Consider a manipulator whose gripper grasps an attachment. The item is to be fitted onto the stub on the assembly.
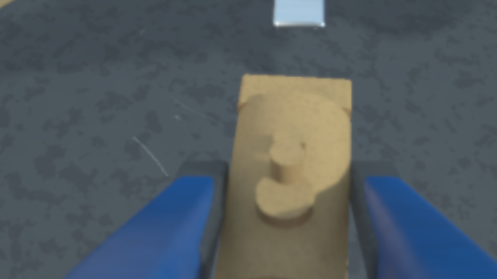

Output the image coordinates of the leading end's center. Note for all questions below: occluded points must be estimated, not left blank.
[296, 96]
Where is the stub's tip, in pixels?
[299, 26]
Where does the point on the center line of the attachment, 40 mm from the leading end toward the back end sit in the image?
[282, 262]
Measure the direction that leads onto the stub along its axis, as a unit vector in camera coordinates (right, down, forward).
[0.04, -0.85, 0.52]
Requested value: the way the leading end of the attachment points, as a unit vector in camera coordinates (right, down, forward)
[0.07, -0.83, 0.55]
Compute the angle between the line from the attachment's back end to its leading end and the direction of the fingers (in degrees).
35 deg
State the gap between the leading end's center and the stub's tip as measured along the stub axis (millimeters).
21 mm
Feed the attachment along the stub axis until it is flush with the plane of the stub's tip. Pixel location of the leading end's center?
[298, 27]
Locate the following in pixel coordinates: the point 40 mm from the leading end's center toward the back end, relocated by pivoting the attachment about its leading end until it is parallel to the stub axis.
[290, 267]
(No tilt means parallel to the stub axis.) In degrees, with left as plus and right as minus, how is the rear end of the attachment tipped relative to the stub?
+2°
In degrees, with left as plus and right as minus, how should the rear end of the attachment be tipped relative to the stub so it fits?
-2°
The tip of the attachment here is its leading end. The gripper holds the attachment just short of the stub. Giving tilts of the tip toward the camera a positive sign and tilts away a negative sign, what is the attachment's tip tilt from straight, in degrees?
-3°
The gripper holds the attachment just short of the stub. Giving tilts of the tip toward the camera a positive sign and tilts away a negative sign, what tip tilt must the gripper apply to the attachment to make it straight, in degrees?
+3°
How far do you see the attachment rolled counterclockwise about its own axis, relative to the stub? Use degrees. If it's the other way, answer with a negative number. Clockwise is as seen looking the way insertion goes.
0
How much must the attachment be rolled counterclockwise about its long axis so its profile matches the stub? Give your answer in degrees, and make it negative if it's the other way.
0
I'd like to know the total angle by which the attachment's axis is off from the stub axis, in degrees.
3 deg
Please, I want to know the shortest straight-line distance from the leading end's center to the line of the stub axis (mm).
0 mm
